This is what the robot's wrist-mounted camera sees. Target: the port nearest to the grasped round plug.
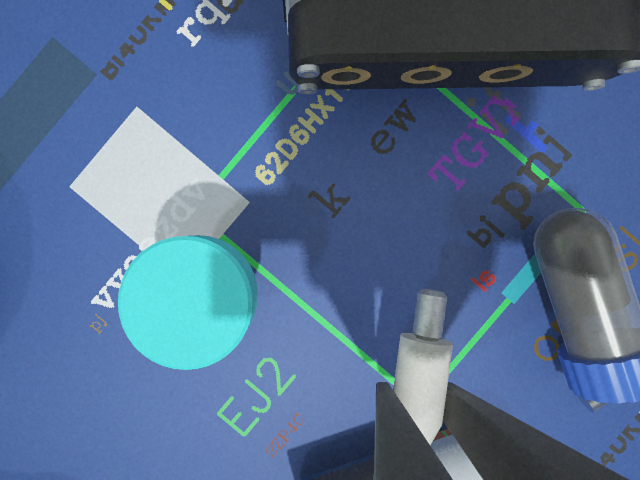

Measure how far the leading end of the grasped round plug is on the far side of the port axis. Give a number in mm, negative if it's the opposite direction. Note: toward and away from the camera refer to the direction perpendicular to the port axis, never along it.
-2
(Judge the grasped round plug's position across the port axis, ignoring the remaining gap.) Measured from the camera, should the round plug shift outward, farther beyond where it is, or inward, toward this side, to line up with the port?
Outward
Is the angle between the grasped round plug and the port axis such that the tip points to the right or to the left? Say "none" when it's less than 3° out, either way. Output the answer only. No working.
right
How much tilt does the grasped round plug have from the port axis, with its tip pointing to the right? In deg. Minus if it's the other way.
8.1
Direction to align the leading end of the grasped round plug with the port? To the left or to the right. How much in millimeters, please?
left, 1 mm
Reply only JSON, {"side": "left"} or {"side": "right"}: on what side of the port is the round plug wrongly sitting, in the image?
{"side": "right"}
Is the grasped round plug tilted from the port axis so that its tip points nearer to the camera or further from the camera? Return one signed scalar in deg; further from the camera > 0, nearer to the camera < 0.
4.0
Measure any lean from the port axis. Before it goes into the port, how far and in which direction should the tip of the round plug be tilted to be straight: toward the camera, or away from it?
4.0° toward the camera
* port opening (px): (425, 75)
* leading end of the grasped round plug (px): (433, 290)
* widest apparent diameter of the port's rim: 31 px
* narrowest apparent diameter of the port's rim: 9 px
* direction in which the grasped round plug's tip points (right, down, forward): [0.14, -0.99, 0.01]
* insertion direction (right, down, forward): [-0.02, -1.00, -0.02]
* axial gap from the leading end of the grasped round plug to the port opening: 62 mm
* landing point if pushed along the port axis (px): (430, 72)
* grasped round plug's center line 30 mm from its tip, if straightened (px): (434, 394)
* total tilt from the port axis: 9.0°
